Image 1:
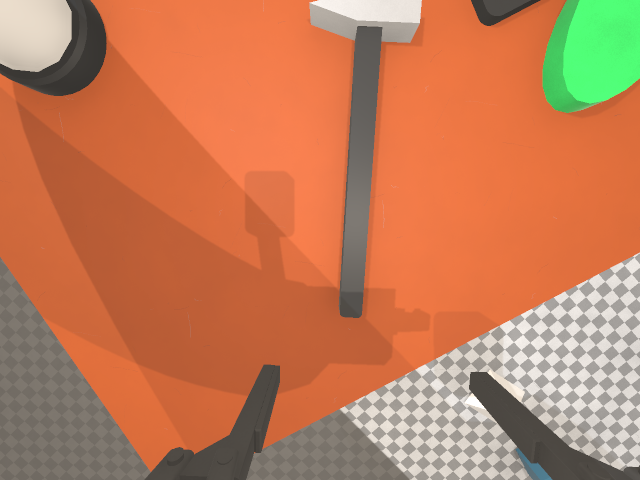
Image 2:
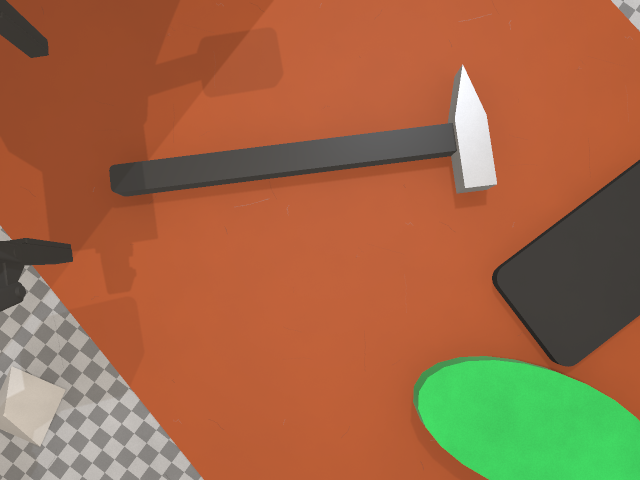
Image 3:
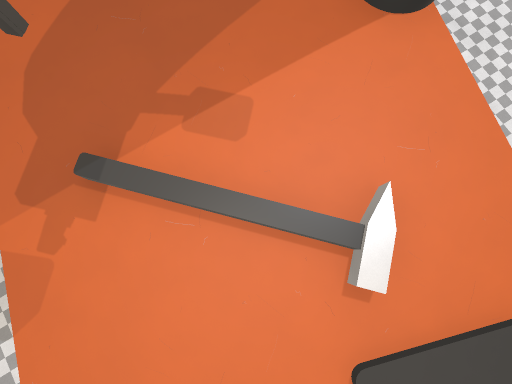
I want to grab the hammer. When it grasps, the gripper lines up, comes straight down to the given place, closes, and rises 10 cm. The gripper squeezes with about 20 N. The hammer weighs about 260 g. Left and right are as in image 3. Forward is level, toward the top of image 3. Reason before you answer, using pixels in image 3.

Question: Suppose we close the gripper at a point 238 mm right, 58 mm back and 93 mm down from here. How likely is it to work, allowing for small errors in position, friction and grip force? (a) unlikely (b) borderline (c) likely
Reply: Open fingertips: [378, 306] and [395, 184]
Their height above the table: 7 mm
Way in: clear.
The fingers overlap it by 14 mm from their tips.
They meet a corner or a slope.
That's too steep for friction to hold.
Answer: a
